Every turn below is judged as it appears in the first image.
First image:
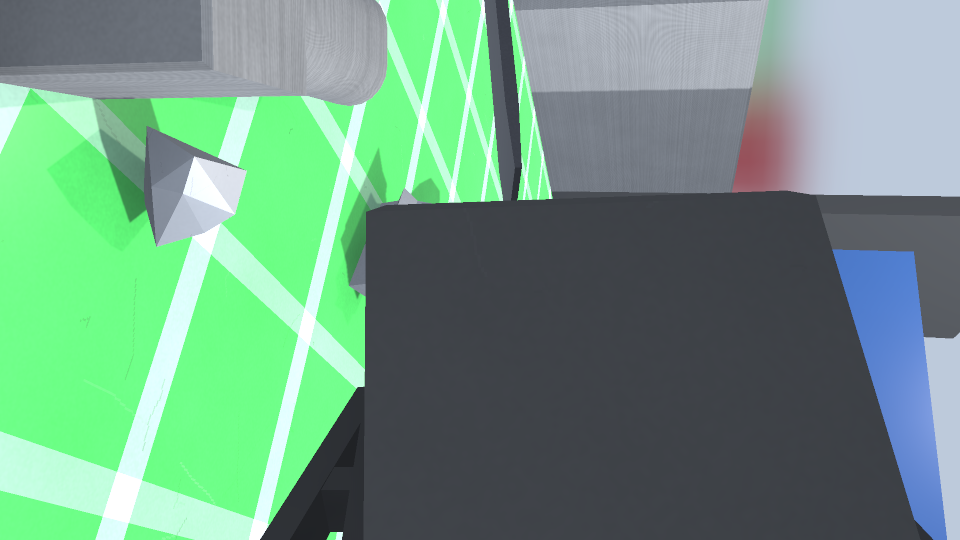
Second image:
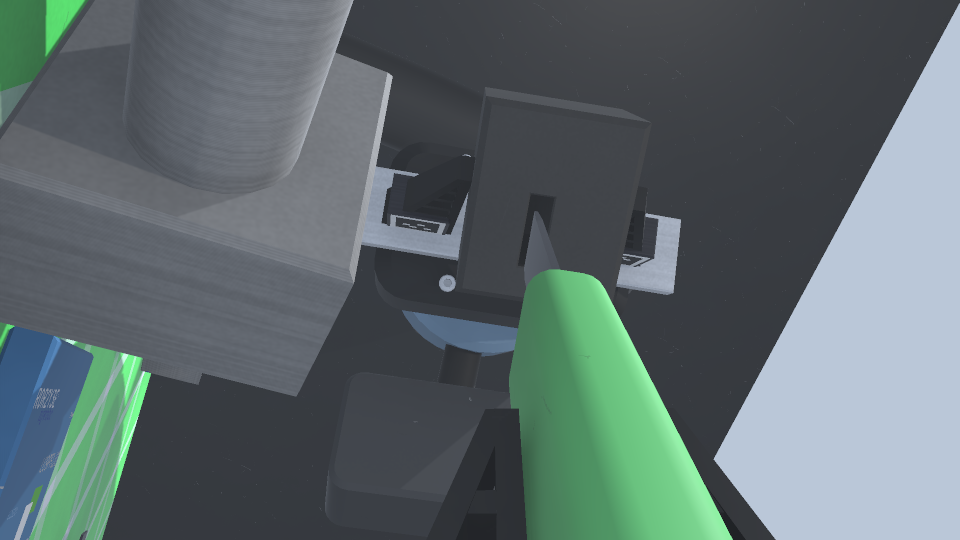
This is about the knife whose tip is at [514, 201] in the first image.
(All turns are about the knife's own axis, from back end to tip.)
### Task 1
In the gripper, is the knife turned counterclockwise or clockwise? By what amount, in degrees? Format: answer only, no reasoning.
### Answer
counterclockwise, 9 degrees
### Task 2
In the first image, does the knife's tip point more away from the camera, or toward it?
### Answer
toward
